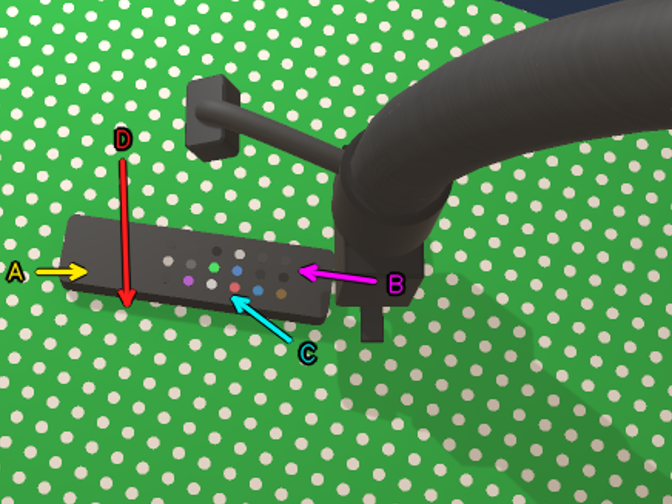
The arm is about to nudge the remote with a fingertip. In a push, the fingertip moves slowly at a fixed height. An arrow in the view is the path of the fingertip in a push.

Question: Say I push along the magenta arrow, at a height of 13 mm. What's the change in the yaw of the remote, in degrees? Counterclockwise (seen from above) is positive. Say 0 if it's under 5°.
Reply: 0
